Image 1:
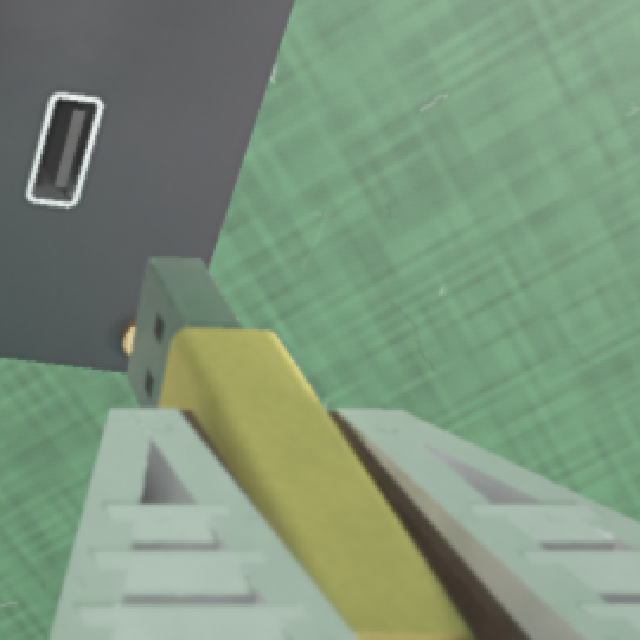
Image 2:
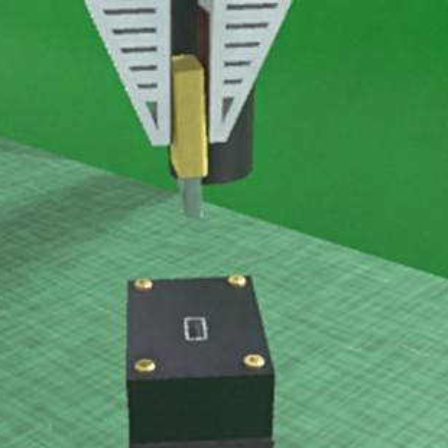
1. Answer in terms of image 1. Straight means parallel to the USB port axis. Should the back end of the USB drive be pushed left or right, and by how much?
Right, 2.1°
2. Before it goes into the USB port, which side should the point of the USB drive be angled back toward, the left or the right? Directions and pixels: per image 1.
It should be angled back toward the left.
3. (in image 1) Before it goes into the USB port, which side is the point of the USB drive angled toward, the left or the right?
It's angled toward the right.
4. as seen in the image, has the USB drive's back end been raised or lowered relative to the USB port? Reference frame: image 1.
it's been lowered.
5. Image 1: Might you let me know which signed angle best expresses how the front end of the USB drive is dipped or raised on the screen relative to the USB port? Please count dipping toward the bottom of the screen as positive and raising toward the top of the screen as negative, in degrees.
-2.4°
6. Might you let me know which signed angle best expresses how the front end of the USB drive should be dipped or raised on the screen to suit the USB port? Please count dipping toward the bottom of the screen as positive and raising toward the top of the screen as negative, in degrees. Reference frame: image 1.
+2.4°
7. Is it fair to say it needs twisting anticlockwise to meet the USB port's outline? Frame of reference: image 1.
No
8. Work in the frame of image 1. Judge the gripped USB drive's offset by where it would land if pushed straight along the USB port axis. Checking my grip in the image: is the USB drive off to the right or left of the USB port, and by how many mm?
Left, 0.8 mm
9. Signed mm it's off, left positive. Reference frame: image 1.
0.8 mm
